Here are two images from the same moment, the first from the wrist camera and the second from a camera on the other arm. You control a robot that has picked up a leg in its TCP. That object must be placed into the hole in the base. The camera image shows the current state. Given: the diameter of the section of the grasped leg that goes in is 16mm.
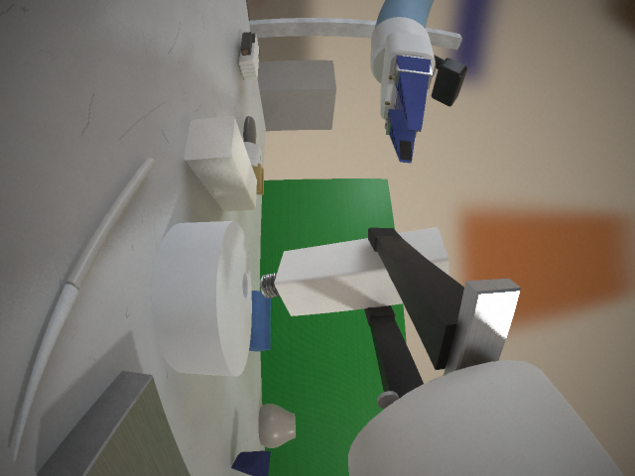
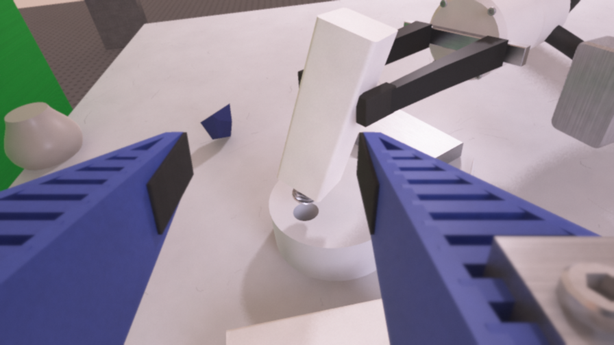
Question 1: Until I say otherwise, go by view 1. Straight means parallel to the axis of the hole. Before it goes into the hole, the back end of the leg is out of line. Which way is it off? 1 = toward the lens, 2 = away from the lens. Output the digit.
1

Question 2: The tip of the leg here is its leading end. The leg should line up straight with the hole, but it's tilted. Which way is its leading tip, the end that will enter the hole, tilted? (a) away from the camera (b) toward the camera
a

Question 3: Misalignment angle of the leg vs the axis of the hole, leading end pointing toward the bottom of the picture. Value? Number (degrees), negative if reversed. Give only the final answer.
5

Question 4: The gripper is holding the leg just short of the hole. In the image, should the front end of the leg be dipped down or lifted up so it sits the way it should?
up

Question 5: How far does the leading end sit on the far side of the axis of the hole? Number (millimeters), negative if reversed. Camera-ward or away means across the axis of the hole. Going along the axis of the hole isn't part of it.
0.1

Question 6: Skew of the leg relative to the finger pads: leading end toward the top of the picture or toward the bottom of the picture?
down
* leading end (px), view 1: [265, 286]
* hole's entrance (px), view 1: [245, 285]
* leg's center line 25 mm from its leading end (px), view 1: [301, 282]
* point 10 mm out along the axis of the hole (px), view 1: [260, 285]
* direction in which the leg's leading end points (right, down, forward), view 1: [-0.95, 0.16, 0.26]
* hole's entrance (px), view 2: [305, 211]
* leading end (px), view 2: [303, 196]
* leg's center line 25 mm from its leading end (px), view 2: [312, 167]
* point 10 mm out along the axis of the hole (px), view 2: [304, 200]
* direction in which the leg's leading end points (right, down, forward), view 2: [-0.23, 0.75, 0.62]
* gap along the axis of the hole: 13.4 mm
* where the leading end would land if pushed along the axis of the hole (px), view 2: [305, 211]
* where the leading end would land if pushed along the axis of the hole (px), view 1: [245, 286]

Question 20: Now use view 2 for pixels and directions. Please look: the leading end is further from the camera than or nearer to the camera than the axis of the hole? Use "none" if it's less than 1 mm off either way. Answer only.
none

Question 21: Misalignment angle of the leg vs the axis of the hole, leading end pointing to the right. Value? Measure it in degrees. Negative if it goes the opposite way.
-19
